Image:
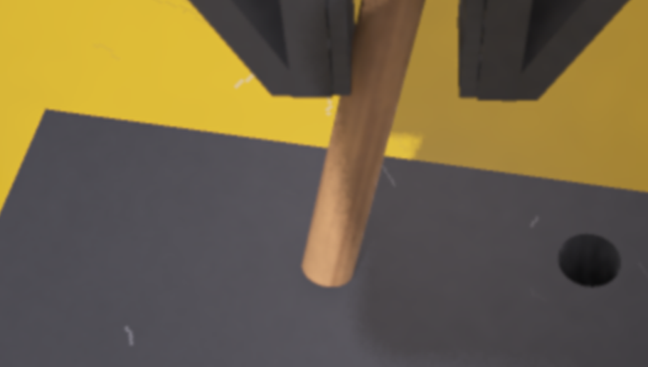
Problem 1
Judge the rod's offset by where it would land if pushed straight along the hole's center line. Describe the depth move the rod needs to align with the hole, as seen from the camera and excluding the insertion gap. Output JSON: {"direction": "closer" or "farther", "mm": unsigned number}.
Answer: {"direction": "farther", "mm": 3.9}

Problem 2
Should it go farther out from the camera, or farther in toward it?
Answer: Farther out from the camera, 3.9 mm.

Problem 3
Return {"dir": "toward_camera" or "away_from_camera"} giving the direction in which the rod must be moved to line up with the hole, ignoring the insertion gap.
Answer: {"dir": "away_from_camera"}

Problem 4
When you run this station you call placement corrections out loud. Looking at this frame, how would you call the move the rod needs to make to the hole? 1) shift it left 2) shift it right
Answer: 2

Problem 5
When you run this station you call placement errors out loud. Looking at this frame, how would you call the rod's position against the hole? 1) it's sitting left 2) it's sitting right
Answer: 1

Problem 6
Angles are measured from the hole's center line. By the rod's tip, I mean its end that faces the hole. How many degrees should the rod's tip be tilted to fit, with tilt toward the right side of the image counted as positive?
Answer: 10.7°

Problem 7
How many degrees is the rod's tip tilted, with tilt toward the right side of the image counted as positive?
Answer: -10.7°

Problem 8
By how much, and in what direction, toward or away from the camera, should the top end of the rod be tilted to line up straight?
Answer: 16.5° toward the camera

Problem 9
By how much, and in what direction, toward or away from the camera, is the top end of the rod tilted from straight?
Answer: 16.5° away from the camera
